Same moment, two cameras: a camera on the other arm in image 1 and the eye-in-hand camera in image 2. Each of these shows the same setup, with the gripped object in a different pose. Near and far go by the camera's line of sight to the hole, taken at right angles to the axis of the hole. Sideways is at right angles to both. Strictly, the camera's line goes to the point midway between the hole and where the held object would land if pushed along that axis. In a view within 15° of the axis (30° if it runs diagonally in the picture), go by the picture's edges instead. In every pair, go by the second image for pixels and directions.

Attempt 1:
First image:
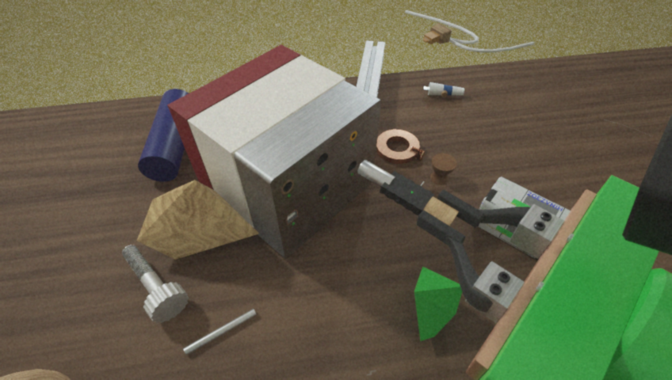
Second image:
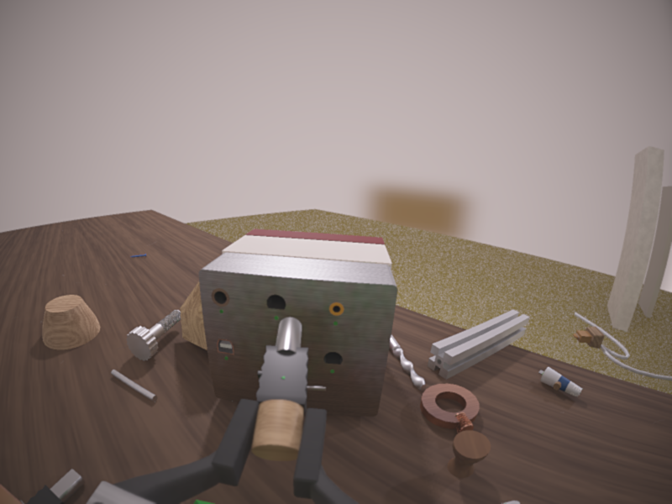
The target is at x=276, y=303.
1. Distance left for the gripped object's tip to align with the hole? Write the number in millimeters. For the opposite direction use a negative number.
+9.9
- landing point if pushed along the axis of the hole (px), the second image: x=299, y=304

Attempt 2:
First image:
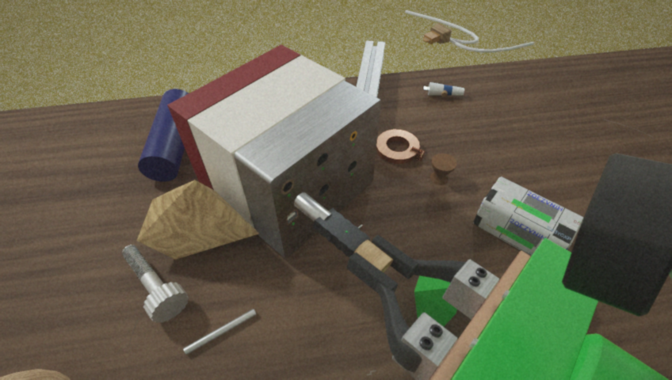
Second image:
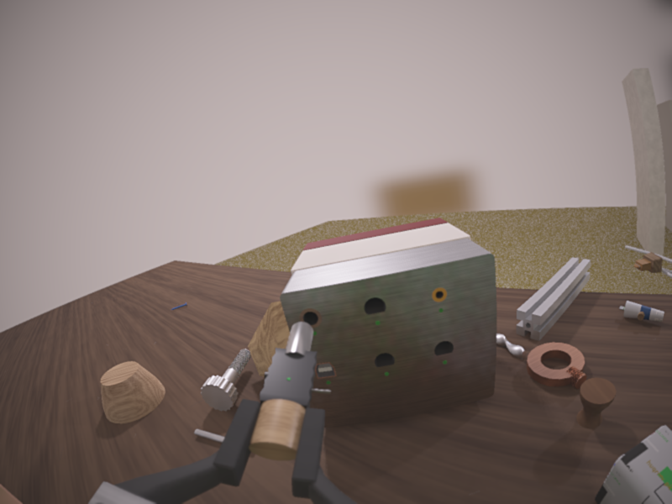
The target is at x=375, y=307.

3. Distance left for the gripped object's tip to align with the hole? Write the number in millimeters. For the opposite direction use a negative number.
-29.5
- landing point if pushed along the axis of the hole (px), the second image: x=306, y=318
